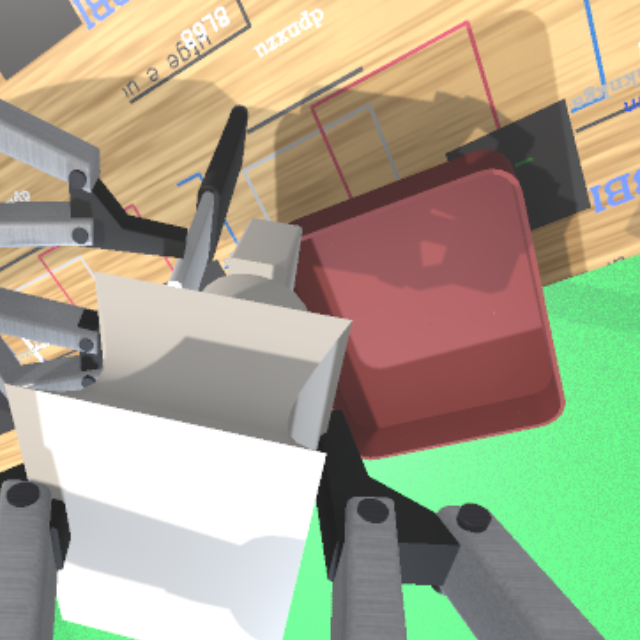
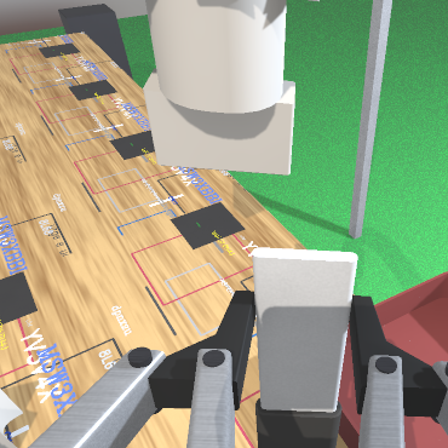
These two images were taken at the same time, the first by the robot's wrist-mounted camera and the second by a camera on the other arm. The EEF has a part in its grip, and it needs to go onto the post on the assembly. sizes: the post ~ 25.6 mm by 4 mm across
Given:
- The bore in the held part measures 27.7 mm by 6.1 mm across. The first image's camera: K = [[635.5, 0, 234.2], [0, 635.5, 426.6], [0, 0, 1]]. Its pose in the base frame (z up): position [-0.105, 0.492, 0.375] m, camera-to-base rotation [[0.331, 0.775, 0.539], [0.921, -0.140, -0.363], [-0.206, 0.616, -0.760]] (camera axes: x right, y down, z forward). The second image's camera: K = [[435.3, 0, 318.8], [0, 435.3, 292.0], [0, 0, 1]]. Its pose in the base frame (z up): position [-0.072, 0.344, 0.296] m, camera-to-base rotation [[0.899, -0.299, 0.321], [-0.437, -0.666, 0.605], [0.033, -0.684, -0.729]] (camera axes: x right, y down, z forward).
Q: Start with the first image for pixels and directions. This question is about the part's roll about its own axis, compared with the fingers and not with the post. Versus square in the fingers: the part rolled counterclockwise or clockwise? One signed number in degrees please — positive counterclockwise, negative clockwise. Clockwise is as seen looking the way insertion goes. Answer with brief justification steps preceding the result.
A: Across its leading end, its midline runs from (244, 282) to (293, 291)
Square in the fingers, that would run from (244, 282) to (293, 291)
So it's rolled about 0°
Answer: 0

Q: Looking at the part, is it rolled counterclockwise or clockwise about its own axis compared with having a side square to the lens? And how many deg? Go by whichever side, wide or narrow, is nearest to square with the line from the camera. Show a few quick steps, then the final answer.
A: Across its leading end, its midline runs from (244, 282) to (293, 291)
Square to the camera, that would run from (245, 277) to (292, 296)
So it's rolled about 13° counterclockwise
Answer: counterclockwise, 13°

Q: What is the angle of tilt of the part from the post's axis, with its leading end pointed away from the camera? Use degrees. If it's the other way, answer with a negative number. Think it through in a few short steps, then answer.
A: Leading end at (268, 287)
50 mm back along its center line: (215, 423)
If it were straight, that would be at (249, 420)
The difference has a component of 13.6 px farther from the camera
At about 4.11 px/mm, that's 13.6 / 4.11 = 3.3 mm
Its tail end leans asin(3.3 / 50) = 4° that way, so its leading end points closer to the camera
Answer: -4

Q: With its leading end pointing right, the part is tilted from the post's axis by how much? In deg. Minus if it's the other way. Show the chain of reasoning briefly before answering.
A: Leading end at (268, 287)
50 mm back along its center line: (215, 423)
If it were straight, that would be at (249, 420)
The difference has a component of 30.9 px left
At about 5.41 px/mm, that's 30.9 / 5.41 = 5.7 mm
Its tail end leans asin(5.7 / 50) = 7° that way, so its leading end points right
Answer: 7

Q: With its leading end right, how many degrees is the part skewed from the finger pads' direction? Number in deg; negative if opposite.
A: 14

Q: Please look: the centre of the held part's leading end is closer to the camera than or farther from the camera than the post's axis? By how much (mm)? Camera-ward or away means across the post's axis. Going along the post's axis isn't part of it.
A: closer, 25.0 mm

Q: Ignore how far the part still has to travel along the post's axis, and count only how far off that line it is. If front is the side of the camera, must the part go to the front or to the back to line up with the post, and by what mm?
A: To the back, 25.0 mm.

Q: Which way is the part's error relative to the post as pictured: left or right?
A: Right

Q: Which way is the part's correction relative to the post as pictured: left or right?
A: Left

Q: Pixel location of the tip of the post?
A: (172, 321)

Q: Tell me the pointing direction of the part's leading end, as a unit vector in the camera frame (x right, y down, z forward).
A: [0.24, -0.66, 0.71]

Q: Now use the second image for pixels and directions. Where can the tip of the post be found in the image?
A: (305, 254)

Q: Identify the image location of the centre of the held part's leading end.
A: (227, 158)

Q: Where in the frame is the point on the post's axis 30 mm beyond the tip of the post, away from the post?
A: (310, 131)

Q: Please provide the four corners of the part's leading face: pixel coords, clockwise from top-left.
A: (166, 141), (291, 151), (290, 176), (156, 165)

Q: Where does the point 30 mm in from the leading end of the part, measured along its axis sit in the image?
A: (220, 33)

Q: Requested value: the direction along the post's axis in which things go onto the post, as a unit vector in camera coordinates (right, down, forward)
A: [-0.06, 0.75, 0.66]

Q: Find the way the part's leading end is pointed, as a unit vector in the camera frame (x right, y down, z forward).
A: [-0.11, 0.66, 0.74]

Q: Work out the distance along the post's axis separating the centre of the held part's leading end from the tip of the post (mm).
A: 12.1 mm

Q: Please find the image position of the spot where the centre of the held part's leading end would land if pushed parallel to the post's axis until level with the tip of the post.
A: (230, 198)

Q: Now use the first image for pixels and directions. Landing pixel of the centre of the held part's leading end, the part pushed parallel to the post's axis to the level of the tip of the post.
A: (272, 264)
